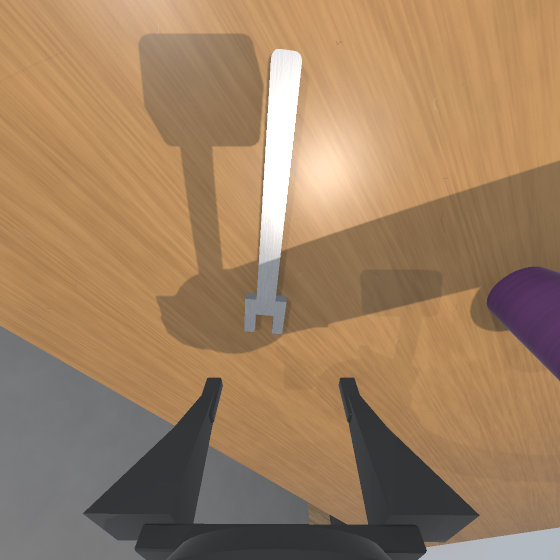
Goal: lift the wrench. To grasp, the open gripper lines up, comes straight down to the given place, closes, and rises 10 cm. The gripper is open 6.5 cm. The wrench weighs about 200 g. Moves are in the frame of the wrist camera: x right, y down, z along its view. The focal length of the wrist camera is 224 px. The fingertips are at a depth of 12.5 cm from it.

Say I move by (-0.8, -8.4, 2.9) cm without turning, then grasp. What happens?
It's held firmly, and lifts cleanly.

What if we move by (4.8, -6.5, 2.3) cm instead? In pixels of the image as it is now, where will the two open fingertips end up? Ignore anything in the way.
(303, 267) and (402, 266)

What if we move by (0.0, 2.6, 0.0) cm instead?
(222, 428) and (338, 428)
